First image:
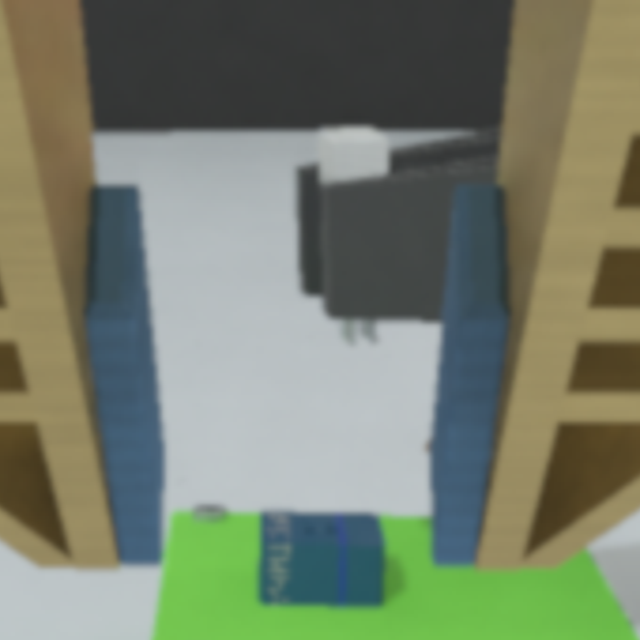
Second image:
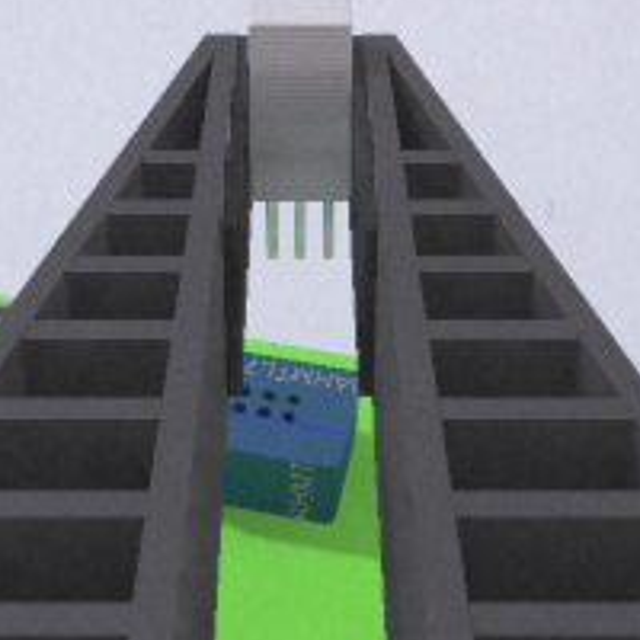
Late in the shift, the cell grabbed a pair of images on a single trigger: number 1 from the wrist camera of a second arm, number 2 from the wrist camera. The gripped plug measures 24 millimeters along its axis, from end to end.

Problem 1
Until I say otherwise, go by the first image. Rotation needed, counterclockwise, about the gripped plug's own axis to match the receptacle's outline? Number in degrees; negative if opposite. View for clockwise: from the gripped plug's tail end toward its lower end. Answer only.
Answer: -11

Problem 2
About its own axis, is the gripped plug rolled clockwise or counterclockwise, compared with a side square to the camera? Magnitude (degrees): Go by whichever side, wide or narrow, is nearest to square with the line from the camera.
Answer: Hard to tell from this view: somewhere between 4° clockwise and 31° counterclockwise. I'd look again from closer, or from another side.

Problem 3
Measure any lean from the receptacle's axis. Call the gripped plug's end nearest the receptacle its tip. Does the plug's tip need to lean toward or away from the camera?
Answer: It needs to lean toward the camera.

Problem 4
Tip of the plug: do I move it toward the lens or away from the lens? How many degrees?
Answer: Toward the lens, 4°

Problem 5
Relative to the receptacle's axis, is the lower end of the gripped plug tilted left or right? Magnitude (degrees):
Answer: 4° right

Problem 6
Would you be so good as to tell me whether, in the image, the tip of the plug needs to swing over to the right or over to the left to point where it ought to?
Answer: It needs to swing 4° over to the left.

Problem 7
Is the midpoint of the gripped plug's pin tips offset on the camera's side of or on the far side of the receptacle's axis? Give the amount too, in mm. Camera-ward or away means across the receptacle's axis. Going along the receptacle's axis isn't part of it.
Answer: 2.9 mm to the far side

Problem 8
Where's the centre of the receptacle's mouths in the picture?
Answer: x=321, y=527

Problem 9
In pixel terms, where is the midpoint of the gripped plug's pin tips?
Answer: x=357, y=339

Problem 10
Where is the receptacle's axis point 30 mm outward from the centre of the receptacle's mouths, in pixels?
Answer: x=329, y=274

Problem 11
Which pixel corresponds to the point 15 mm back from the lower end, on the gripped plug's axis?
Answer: x=354, y=210

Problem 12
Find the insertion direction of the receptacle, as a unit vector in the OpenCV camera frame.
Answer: [-0.03, 0.95, 0.32]

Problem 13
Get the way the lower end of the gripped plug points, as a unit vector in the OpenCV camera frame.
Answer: [0.04, 0.92, 0.39]

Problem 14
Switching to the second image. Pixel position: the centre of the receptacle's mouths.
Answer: x=267, y=403

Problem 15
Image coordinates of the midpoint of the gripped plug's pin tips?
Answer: x=300, y=249

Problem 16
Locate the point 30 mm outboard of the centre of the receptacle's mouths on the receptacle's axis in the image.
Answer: x=283, y=151

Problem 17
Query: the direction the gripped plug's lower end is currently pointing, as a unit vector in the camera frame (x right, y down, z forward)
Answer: [0.00, 0.90, 0.44]

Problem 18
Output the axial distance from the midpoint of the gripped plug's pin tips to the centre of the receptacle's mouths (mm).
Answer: 22.1

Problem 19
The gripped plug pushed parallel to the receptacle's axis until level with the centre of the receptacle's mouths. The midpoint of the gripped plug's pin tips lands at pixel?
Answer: x=287, y=432

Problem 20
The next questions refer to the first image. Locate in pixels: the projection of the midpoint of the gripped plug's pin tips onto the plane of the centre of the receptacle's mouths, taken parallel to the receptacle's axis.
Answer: x=351, y=523
